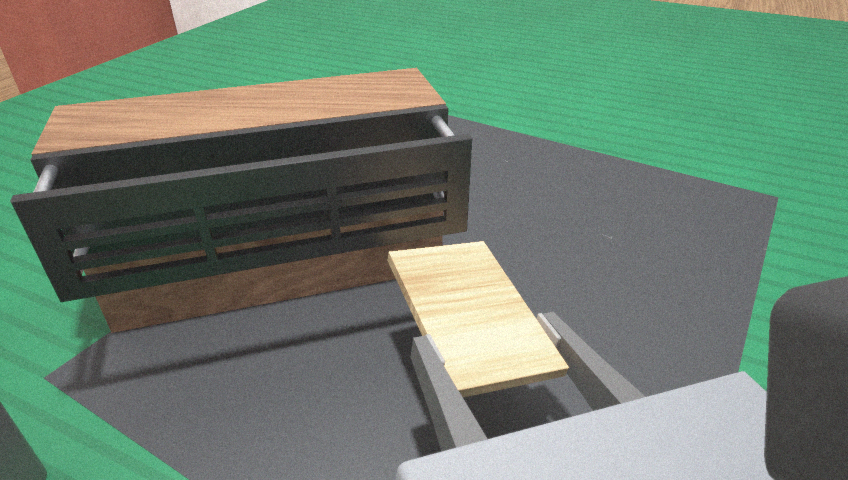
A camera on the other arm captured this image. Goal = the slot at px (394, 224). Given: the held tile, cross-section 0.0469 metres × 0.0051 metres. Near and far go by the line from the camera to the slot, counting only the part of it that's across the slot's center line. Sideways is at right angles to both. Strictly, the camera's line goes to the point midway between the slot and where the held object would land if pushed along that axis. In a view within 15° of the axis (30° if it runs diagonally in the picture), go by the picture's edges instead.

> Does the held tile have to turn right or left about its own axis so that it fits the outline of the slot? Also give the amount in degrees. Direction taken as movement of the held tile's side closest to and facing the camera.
7° left
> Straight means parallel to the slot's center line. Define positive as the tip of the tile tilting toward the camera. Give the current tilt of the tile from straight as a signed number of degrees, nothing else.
4
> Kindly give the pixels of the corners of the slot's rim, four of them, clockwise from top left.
(340, 227), (446, 209), (446, 220), (341, 238)
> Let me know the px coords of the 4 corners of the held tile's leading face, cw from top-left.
(388, 251), (483, 241), (481, 249), (387, 260)
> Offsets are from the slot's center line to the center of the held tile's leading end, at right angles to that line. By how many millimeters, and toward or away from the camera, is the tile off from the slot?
22.4 mm away from the camera.
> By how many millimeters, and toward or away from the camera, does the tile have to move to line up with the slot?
22.4 mm toward the camera.
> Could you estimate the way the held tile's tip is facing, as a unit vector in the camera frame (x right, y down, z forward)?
[-0.33, -0.61, 0.72]
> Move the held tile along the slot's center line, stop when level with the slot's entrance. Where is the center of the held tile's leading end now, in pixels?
(434, 247)
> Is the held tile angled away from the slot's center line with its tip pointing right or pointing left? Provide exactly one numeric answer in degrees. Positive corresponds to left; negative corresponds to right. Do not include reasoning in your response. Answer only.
1
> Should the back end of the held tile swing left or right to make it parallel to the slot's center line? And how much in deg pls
1° left
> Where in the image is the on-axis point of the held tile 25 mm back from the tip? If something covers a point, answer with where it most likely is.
(456, 286)
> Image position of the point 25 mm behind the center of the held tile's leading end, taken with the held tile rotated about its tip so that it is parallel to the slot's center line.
(454, 284)
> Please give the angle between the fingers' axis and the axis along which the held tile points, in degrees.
4
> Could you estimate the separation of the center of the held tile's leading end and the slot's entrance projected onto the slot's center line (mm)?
2.4
